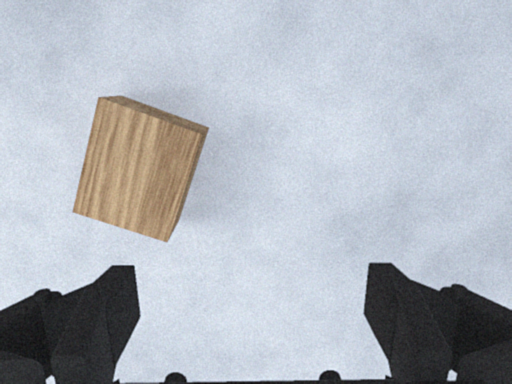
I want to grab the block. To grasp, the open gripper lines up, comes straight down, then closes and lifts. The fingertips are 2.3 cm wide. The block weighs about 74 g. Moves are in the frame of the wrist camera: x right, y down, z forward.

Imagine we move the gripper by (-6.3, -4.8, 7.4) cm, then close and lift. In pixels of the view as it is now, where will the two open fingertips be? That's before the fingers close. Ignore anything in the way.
(75, 174) and (220, 173)

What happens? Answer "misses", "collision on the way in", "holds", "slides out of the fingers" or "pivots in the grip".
holds

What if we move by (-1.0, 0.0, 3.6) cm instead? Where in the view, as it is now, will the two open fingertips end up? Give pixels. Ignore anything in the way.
(143, 269) and (321, 267)

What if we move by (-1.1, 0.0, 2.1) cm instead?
(128, 277) and (324, 275)

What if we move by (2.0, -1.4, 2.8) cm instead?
(202, 244) and (389, 242)

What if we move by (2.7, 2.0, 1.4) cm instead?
(213, 330) and (418, 327)
